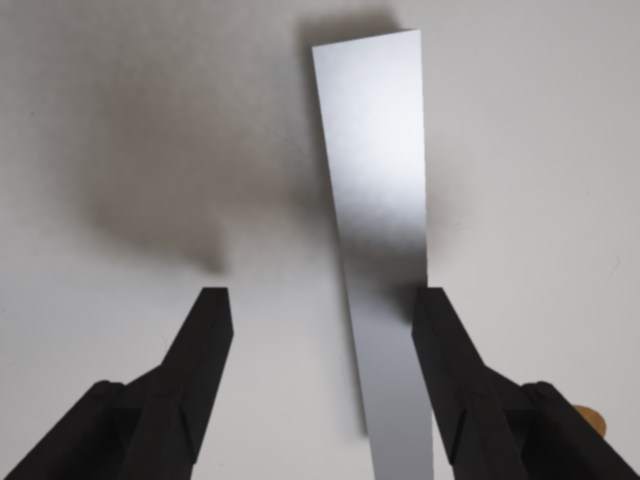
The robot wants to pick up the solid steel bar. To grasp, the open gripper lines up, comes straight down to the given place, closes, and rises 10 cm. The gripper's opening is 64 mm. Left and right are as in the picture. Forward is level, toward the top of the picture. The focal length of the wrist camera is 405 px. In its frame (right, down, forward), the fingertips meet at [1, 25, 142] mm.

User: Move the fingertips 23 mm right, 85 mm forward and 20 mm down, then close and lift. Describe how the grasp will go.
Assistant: It swings in the fingers, since they grip too far from its center of mass.

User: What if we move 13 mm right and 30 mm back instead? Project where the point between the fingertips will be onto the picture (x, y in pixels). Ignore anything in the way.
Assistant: [357, 374]

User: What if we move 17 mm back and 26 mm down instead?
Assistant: [322, 305]
